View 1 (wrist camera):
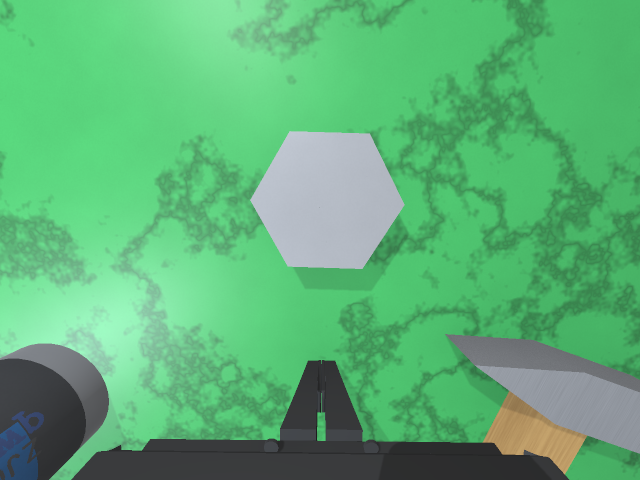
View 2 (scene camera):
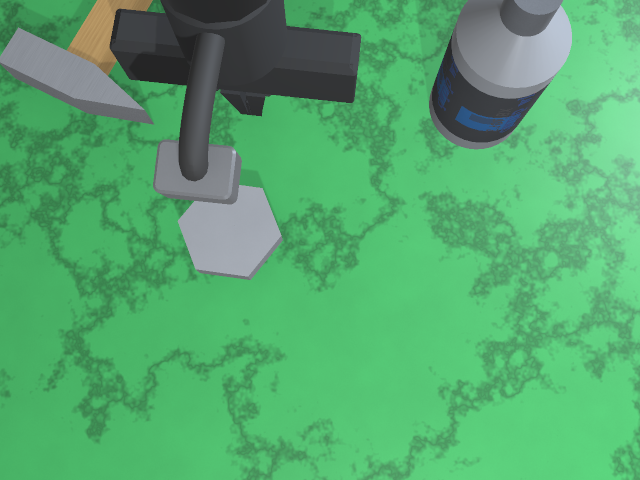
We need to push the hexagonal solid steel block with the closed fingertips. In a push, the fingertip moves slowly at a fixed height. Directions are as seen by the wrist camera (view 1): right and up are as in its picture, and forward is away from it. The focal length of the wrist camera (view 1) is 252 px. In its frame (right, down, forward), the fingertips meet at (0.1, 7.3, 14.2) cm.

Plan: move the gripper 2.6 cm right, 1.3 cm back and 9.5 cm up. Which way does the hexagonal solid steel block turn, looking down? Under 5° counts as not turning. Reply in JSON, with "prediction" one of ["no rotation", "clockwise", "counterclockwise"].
{"prediction": "counterclockwise"}
